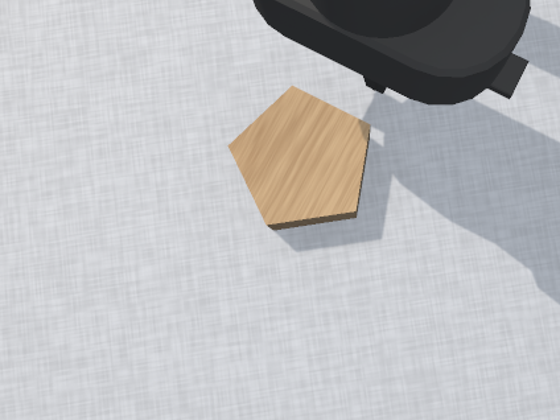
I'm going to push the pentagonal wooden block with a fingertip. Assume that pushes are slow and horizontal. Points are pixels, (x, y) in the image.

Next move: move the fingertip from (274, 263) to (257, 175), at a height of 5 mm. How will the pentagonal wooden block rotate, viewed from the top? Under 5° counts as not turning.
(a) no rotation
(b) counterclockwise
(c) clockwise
c
